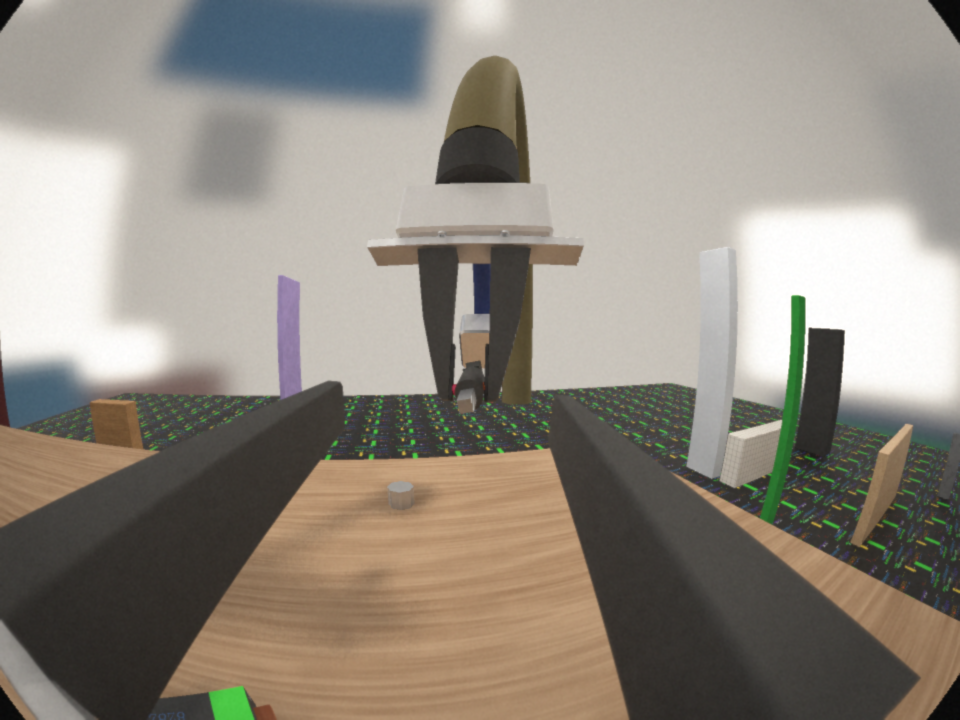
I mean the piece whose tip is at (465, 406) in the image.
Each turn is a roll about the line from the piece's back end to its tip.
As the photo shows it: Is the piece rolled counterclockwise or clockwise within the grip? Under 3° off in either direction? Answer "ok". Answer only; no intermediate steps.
Counterclockwise
